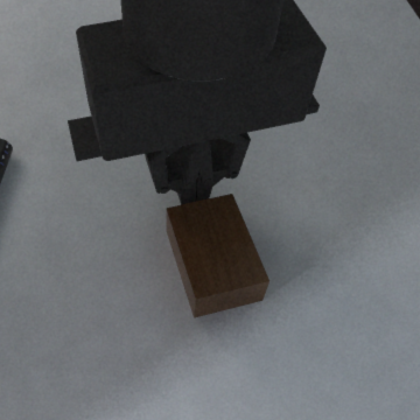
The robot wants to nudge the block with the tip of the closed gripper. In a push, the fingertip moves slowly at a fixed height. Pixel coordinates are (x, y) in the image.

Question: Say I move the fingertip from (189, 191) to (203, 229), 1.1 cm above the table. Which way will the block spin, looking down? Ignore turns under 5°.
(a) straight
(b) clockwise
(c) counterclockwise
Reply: a
